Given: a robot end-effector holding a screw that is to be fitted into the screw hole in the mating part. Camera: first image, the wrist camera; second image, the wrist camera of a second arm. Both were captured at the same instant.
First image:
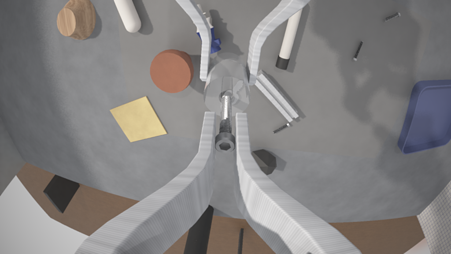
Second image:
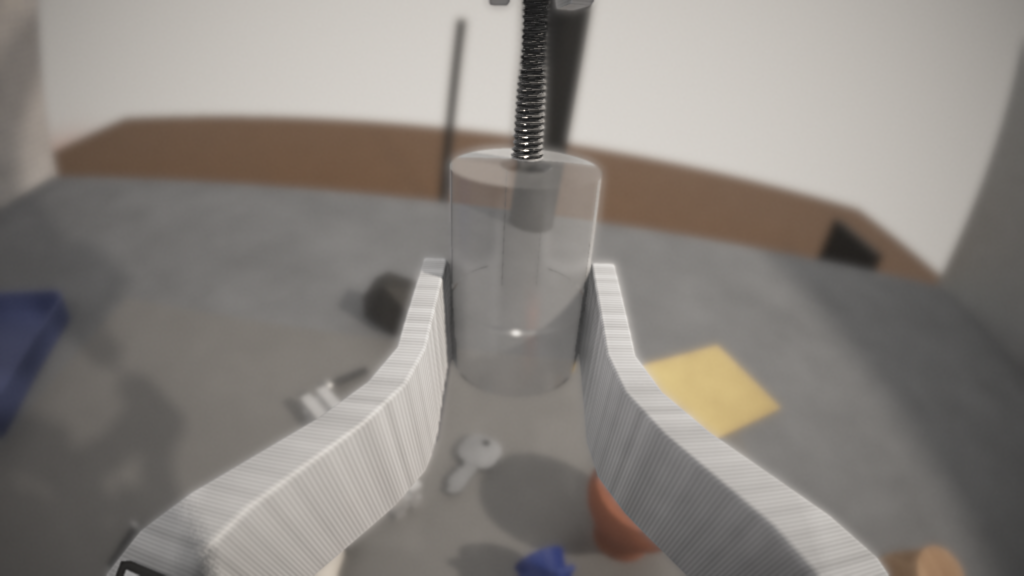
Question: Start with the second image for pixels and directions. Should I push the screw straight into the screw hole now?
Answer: Yes. It's lined up and straight, so slide it straight in.
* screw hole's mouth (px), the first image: (226, 97)
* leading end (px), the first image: (226, 99)
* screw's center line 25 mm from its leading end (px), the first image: (225, 143)
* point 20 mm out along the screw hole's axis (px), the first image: (225, 130)
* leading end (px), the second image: (527, 158)
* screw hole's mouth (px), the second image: (526, 165)
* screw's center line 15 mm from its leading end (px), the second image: (534, 32)
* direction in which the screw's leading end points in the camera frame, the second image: [-0.05, 0.87, 0.49]
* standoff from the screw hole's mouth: 0.7 mm
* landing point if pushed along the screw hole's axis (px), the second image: (526, 164)
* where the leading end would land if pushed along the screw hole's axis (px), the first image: (226, 98)
